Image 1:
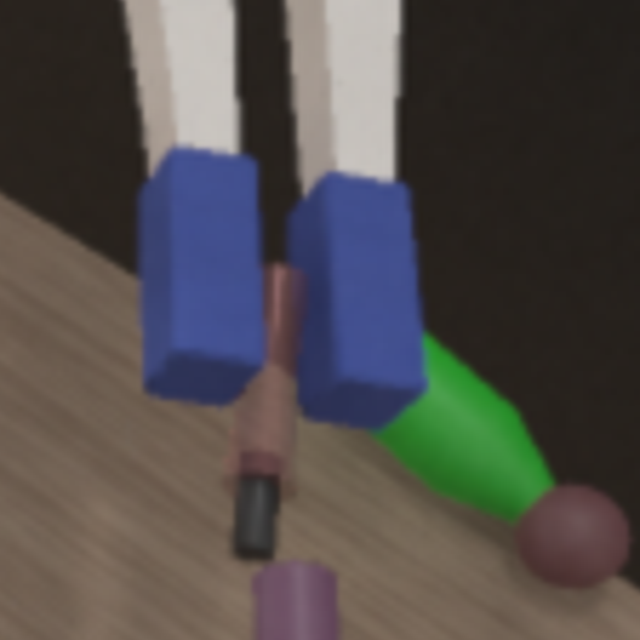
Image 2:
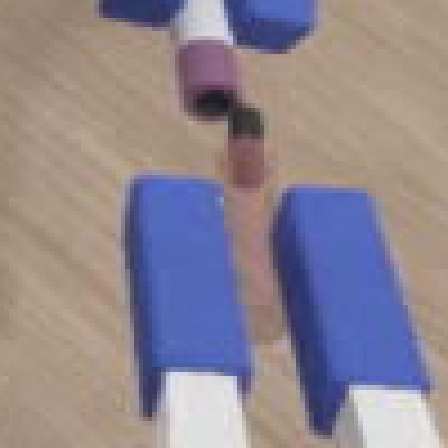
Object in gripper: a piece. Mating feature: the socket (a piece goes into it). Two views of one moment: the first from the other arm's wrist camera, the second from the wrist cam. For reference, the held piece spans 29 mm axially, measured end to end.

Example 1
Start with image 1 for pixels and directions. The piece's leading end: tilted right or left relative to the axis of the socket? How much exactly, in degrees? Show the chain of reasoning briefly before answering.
Leading end at [252, 554]
20 mm back along its center line: [269, 362]
If it were straight, that would be at [244, 356]
The difference has a component of 24.6 px right
At about 10.86 px/mm, that's 24.6 / 10.86 = 2.3 mm
Its rear end leans asin(2.3 / 20) = 7° that way, so its leading end points left
Answer: 7° left

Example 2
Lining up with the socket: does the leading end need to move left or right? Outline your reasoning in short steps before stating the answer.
Leading end at [252, 554], socket at [293, 574]
Gap along the axis ≈ 1.5 mm
Pushed straight in, it lands at [253, 570]
Its miss has a component of 40.2 px left
Scale that way ≈ 11.66 px/mm
Offset = 40.2 / 11.66 = 3.4 mm
Answer: Right
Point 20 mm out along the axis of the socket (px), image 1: [282, 373]
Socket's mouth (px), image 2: [213, 103]
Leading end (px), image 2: [245, 116]
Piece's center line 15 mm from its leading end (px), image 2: [249, 215]
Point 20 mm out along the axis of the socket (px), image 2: [240, 237]
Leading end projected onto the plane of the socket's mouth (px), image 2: [243, 108]
